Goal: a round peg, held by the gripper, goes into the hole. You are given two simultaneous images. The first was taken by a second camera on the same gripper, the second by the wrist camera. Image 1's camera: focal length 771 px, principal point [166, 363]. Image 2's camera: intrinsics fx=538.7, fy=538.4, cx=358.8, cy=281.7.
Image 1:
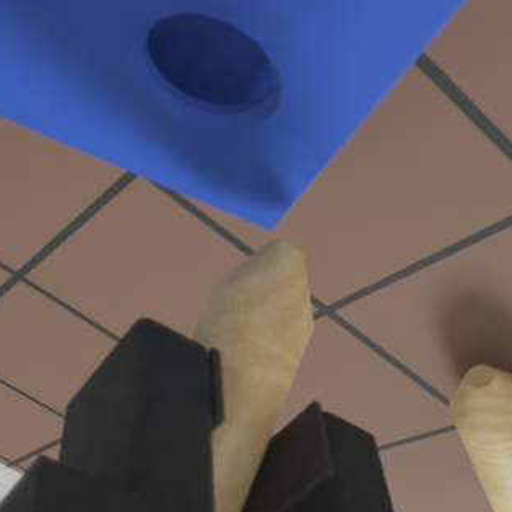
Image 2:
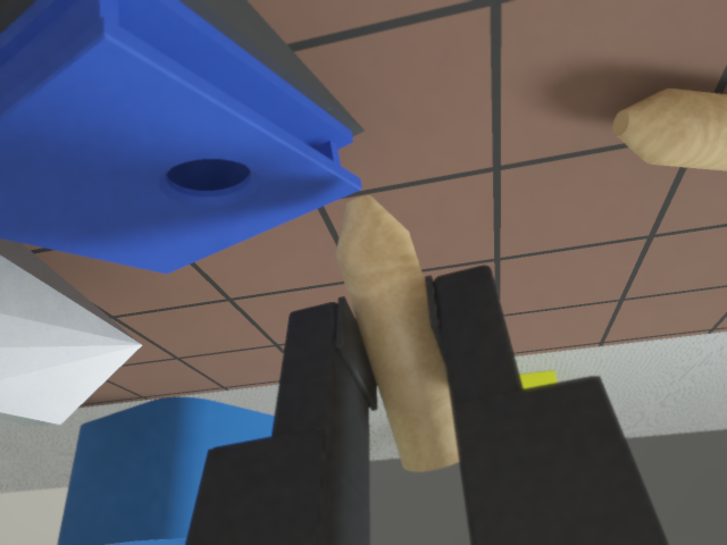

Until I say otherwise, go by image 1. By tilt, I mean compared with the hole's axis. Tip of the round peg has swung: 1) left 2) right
2
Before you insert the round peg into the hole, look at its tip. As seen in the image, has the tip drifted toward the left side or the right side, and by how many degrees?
The right side, 3 degrees
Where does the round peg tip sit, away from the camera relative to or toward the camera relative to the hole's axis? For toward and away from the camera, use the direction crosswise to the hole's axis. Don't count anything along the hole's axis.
Away
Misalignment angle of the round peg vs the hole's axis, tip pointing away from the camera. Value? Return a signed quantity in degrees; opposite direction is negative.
-17
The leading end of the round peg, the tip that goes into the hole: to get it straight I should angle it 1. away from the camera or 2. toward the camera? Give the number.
1
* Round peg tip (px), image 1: [286, 248]
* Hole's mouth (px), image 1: [203, 76]
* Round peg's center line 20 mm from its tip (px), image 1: [238, 368]
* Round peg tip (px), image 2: [358, 199]
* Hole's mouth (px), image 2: [210, 184]
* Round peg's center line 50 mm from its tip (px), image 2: [427, 416]
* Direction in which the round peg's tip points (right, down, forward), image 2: [-0.30, -0.95, 0.01]
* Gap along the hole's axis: 5.3 mm
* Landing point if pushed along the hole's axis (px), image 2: [354, 178]
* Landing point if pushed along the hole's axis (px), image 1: [295, 219]
